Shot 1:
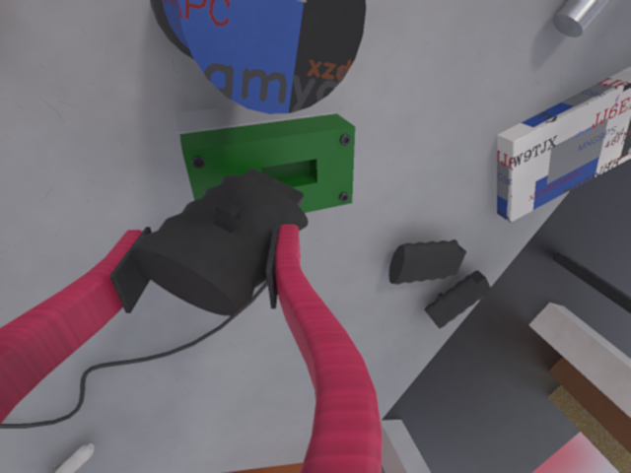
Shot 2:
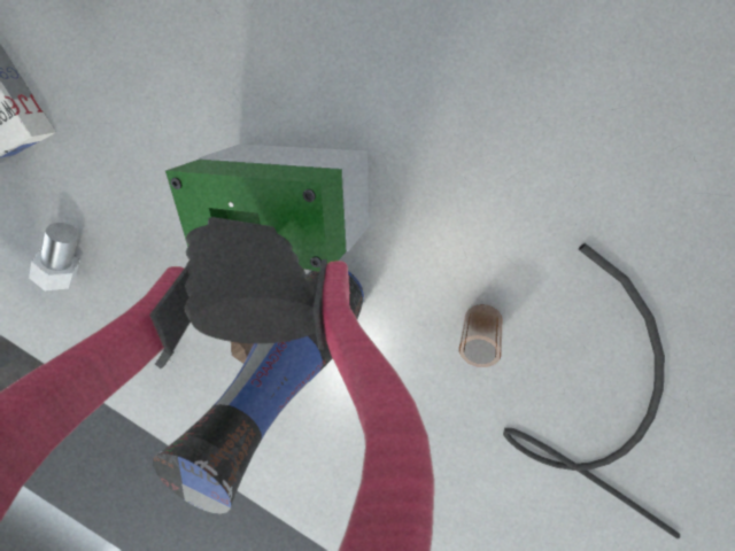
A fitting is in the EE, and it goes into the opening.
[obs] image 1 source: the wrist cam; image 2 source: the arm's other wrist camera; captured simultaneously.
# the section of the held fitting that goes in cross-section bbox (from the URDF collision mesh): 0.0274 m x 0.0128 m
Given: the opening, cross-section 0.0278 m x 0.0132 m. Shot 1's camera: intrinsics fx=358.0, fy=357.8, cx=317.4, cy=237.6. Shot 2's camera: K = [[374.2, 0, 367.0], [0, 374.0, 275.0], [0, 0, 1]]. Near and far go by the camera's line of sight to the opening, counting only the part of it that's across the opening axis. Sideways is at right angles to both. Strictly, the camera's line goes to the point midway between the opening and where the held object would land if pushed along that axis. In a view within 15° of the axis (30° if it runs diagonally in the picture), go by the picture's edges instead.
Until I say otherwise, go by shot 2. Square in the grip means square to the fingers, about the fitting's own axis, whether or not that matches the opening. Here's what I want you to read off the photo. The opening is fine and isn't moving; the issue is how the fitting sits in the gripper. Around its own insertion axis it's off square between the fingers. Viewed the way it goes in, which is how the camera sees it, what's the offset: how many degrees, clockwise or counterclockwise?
20 degrees clockwise
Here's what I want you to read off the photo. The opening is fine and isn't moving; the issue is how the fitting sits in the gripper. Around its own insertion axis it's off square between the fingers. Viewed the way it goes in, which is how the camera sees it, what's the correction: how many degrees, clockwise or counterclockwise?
20 degrees counterclockwise
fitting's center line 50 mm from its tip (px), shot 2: (255, 291)
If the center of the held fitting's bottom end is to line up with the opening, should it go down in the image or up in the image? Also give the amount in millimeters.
up, 4.8 mm
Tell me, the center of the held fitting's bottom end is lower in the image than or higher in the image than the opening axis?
lower
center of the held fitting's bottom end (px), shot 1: (276, 191)
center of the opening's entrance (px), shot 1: (290, 175)
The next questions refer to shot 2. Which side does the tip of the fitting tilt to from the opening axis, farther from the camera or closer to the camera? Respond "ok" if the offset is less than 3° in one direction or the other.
farther
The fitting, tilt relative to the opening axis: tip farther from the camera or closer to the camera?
farther
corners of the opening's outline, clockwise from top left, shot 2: (208, 207), (258, 213), (263, 239), (214, 232)
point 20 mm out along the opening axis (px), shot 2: (207, 240)
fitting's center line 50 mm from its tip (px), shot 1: (213, 251)
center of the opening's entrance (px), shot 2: (235, 223)
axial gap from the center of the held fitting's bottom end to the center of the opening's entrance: 11.4 mm
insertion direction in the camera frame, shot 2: [0.32, -0.49, 0.81]
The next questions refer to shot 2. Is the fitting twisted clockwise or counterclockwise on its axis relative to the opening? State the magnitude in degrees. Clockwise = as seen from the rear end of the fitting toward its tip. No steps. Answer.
clockwise, 20°
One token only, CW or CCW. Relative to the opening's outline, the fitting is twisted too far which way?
CW
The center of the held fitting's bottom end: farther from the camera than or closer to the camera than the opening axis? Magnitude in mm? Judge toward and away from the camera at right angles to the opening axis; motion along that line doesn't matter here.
closer, 9.3 mm
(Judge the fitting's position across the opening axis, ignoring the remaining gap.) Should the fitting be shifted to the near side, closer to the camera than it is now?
No
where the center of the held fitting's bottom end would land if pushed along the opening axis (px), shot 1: (270, 180)
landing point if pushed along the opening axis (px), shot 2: (254, 224)
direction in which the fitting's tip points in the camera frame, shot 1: [0.35, -0.53, 0.77]
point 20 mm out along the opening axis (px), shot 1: (303, 193)
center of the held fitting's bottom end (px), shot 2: (239, 233)
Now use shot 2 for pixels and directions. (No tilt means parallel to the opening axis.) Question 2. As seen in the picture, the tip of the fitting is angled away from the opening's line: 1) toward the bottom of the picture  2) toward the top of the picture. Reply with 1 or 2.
2
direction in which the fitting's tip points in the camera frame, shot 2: [-0.38, -0.48, 0.79]
